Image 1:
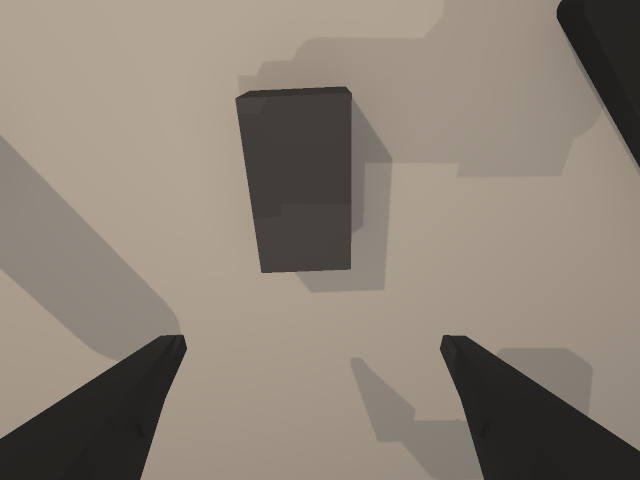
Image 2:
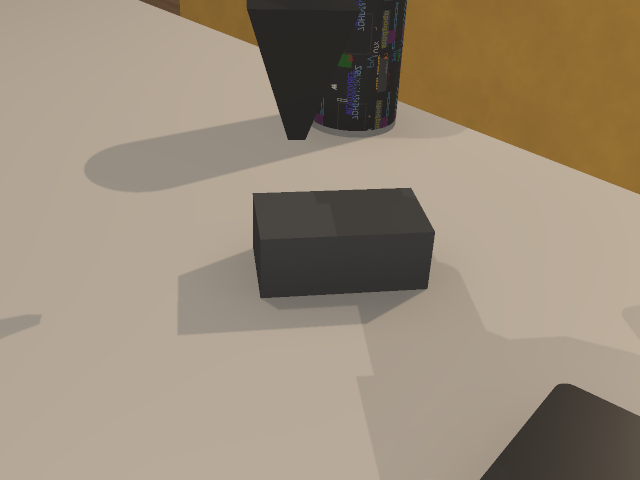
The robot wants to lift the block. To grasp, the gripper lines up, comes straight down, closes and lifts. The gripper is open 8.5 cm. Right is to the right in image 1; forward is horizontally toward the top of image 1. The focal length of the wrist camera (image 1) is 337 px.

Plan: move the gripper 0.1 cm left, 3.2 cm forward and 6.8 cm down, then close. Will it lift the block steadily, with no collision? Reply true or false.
true

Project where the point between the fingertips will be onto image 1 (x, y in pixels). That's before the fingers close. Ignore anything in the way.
[311, 182]
